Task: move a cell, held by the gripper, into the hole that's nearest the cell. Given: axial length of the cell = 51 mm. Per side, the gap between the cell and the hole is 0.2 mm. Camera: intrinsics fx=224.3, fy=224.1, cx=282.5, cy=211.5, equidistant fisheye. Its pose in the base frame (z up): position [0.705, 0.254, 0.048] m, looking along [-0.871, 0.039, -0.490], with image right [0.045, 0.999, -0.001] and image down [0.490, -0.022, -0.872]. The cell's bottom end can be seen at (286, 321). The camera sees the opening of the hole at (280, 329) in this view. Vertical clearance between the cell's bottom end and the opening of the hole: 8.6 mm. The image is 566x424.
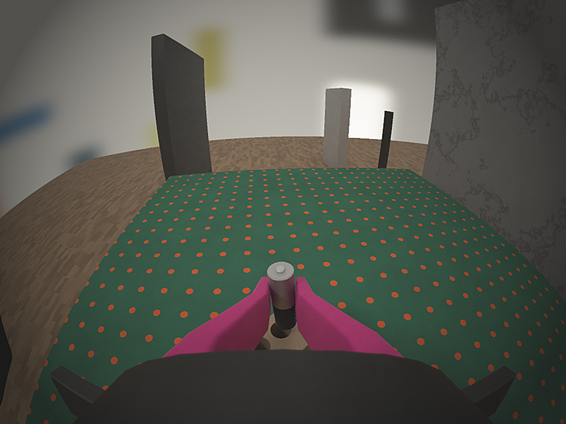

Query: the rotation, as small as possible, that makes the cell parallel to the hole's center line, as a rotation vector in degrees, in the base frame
[-4, 0, 0]
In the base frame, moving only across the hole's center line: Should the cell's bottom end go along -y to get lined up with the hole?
yes
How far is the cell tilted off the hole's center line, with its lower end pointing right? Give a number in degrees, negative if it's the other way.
4
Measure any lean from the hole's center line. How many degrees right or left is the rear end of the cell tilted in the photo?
4° left.
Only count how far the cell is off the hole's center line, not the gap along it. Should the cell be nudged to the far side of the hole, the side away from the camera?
No
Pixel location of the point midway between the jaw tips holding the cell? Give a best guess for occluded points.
(283, 294)
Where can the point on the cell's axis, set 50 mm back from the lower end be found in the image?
(280, 270)
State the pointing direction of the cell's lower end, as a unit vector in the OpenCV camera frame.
[0.07, 0.87, 0.49]
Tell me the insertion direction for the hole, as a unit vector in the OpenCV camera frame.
[0.00, 0.87, 0.49]
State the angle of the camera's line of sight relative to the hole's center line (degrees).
31°
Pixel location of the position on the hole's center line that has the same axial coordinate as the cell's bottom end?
(280, 323)
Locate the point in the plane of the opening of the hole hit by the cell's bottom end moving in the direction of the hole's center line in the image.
(285, 327)
